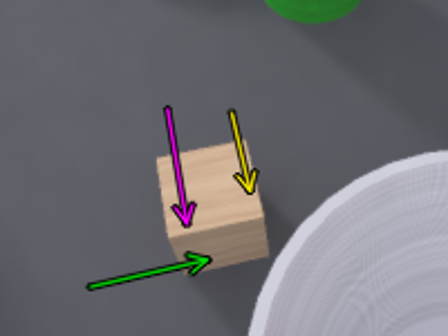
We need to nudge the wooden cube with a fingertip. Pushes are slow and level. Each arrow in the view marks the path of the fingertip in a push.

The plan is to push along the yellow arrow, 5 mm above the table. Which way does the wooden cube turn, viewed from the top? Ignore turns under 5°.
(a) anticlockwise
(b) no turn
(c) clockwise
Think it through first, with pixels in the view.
The push goes from (231, 112) to (250, 191).
In the view, it goes mostly down.
The center of mass is at (214, 208). Projected to the push's height, it's at (218, 221).
The push's line passes right of the center of mass.
Pushing down, right of the center of mass, turns it clockwise.
Answer: c
